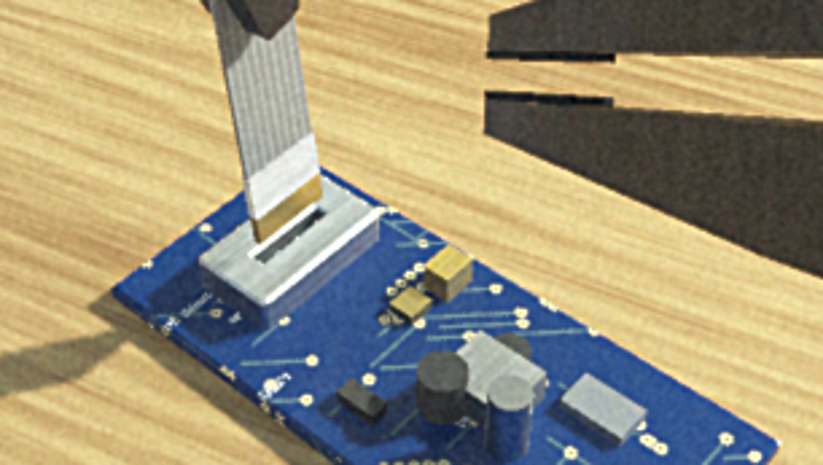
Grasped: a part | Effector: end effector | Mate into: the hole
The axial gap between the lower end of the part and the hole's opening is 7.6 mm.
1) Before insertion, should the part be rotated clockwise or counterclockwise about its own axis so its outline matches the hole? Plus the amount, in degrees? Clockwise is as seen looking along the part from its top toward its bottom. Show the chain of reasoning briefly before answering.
Across its bottom, its midline runs from (258, 243) to (319, 195)
Matched to the hole, that would run from (258, 243) to (319, 195)
So it's rolled about 0°
Answer: 0 deg

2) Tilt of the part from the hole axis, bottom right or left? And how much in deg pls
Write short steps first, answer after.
Bottom at (289, 219)
20 mm back along its center line: (266, 84)
If it were straight, that would be at (279, 89)
The difference has a component of 13.2 px left
At about 9.05 px/mm, that's 13.2 / 9.05 = 1.5 mm
Its top leans asin(1.5 / 20) = 4° that way, so its bottom points right
Answer: 4 deg right

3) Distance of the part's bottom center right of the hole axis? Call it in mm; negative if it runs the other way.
0.1

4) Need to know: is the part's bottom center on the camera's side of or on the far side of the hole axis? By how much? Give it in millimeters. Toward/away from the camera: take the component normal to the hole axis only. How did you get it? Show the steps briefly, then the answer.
Bottom at (289, 219), hole at (289, 233)
Gap along the axis ≈ 7.6 mm
Pushed straight in, it lands at (292, 263)
Its miss has a component of 30.1 px towards the camera
Scale that way ≈ 5.84 px/mm
Offset = 30.1 / 5.84 = 5.2 mm
Answer: 5.2 mm to the camera's side

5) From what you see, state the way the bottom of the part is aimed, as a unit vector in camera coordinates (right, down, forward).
[0.13, 0.80, 0.58]

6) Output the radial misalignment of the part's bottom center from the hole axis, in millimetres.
5.2
